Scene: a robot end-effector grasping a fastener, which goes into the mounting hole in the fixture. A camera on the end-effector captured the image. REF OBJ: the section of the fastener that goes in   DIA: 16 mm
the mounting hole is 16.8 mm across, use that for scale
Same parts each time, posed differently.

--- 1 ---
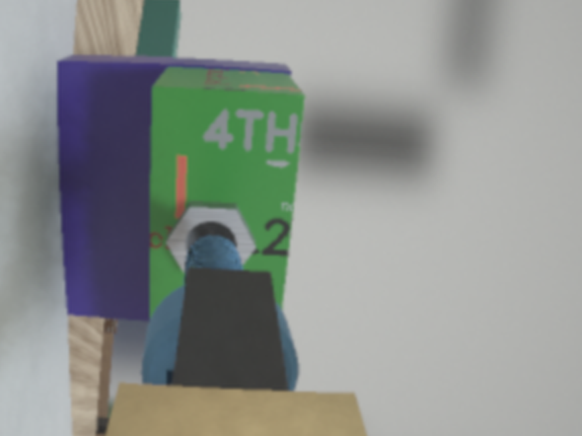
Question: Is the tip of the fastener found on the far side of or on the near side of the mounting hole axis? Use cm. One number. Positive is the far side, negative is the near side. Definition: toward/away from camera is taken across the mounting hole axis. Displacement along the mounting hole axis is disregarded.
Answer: -0.60
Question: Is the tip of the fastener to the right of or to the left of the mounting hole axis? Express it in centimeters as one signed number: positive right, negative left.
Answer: 0.08
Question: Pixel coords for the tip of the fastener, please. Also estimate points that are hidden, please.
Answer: (212, 260)
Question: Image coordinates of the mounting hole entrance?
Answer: (210, 245)
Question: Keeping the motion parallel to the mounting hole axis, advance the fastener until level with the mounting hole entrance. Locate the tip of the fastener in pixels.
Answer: (214, 228)

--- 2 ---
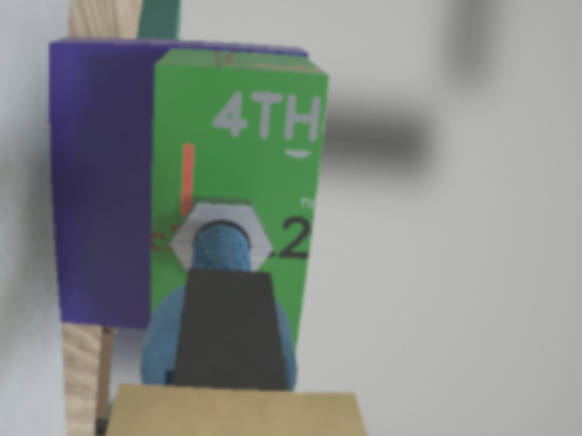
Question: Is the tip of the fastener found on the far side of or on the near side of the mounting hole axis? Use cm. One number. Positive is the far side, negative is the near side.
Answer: 0.00
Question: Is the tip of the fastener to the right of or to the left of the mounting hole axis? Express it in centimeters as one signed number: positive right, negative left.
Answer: 0.00
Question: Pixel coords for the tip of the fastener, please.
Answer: (221, 250)
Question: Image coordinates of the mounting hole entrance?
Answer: (221, 246)
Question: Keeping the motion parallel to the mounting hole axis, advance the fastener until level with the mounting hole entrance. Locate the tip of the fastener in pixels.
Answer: (221, 246)

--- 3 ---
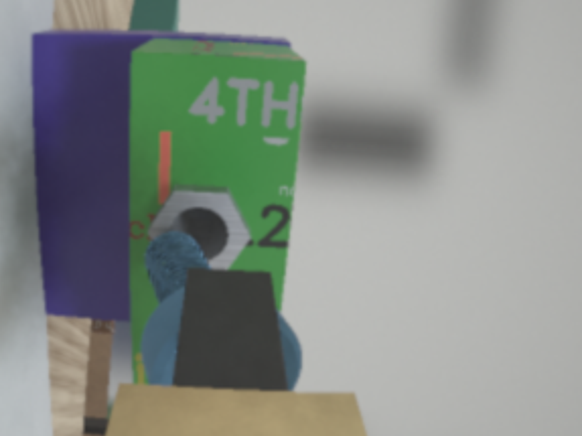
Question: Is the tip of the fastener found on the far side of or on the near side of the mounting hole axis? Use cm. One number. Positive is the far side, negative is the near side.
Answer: 0.58
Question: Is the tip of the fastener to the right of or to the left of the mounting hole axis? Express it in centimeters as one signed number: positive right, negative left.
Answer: -0.65
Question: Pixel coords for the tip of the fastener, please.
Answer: (171, 256)
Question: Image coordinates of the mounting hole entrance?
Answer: (198, 234)
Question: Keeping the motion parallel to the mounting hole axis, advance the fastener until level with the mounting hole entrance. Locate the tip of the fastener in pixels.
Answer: (173, 249)

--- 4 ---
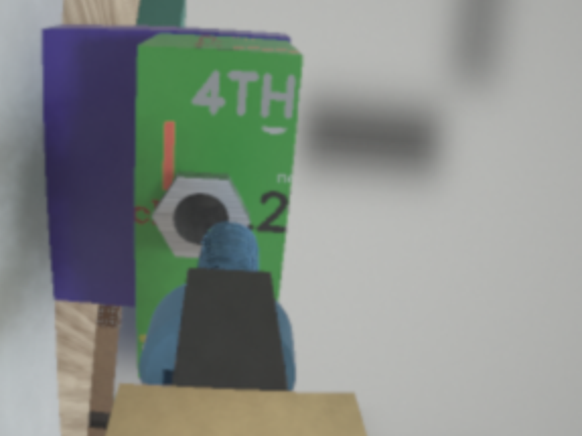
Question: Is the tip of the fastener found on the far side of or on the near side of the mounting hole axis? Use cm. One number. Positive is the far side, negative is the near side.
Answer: 0.24
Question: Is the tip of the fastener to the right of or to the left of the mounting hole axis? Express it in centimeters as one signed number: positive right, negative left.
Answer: 0.89
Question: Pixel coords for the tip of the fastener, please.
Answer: (229, 246)
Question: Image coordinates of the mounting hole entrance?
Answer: (200, 219)
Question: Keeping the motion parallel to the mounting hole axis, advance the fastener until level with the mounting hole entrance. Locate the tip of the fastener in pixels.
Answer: (230, 229)

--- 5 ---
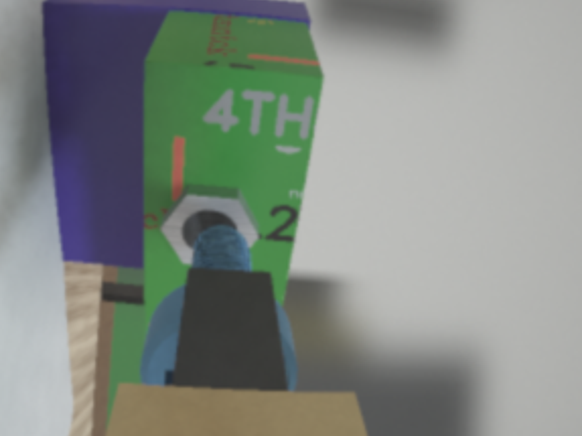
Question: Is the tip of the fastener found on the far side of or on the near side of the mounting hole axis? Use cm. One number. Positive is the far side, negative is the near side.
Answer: -0.18
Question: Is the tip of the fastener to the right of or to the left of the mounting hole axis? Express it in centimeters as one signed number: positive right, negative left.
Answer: 0.38
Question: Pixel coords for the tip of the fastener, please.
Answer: (221, 250)
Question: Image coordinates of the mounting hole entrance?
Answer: (209, 233)
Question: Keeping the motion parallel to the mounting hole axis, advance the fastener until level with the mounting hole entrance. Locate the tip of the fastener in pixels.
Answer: (222, 229)
